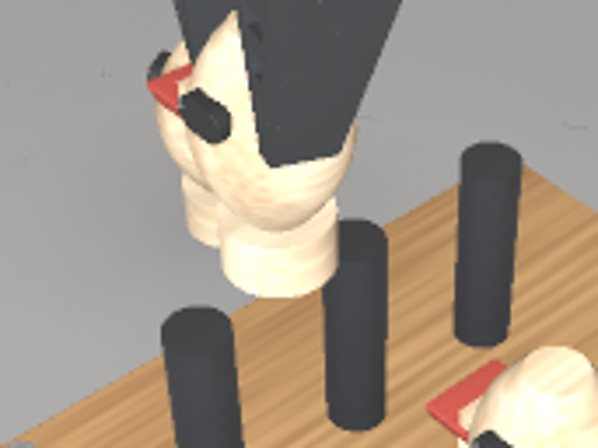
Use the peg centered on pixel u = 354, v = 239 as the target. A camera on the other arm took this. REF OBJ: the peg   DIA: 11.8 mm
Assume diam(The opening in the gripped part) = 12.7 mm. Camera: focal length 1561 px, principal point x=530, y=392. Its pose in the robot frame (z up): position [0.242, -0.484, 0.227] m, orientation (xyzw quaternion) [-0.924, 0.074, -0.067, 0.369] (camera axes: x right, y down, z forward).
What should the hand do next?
Shift the gripped part 12.8 mm to the right and 5.0 mm further from the camera. Then slide it straight on.
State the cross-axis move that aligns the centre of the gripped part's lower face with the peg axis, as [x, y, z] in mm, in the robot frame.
[13.2, 4.2, 0.0]
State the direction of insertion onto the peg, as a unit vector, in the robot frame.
[0.00, 0.00, -1.00]
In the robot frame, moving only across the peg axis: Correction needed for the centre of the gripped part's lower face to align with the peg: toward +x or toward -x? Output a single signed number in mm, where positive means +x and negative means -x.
13.2
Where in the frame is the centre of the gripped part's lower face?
x=280, y=260
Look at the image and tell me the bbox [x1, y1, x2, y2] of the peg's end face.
[320, 218, 387, 262]
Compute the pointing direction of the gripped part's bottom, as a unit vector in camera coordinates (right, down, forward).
[-0.07, 0.69, 0.72]
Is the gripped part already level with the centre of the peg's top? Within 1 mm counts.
yes
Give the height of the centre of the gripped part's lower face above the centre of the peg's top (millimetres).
0.2 mm
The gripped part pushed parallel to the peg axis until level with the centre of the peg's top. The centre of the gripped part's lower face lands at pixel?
x=280, y=260
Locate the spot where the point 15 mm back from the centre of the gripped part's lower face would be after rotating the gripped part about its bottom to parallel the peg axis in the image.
x=276, y=191
